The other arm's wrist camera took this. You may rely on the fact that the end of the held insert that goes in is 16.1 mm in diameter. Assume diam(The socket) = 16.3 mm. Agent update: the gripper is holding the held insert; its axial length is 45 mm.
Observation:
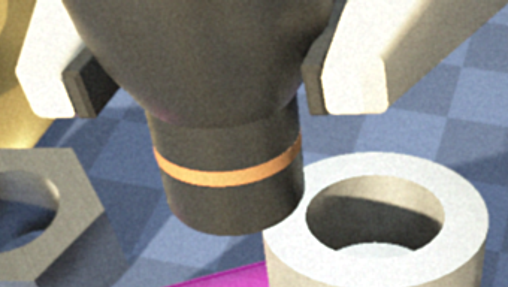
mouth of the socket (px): (375, 214)
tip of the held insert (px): (237, 195)
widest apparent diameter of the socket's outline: 140 px
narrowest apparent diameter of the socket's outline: 84 px
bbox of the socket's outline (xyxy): [304, 174, 445, 258]
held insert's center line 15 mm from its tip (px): (217, 75)
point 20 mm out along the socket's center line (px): (375, 45)
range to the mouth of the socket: 9.2 cm
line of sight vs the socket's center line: 54 deg
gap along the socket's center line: 1 mm
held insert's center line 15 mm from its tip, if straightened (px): (219, 74)
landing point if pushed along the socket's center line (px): (238, 200)

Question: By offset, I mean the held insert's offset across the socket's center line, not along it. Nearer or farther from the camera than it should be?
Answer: farther

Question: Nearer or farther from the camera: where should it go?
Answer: nearer

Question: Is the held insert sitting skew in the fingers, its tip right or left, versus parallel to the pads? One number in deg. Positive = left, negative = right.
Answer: 6

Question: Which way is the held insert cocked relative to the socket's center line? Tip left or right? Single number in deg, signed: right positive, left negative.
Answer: 1
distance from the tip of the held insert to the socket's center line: 16 mm
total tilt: 1 deg
